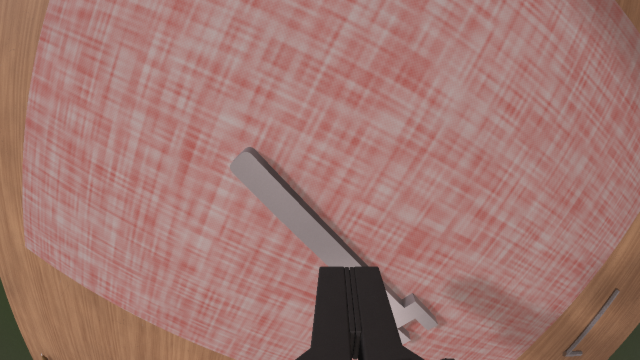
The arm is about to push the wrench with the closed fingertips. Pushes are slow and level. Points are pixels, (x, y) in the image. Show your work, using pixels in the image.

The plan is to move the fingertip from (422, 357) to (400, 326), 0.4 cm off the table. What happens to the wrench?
Center of mass: (353, 270)
Looking along the push, its line passes 0.3 cm right of the center of mass.
That leaves almost no lever to turn it.
Answer: It slides along with almost no turn.
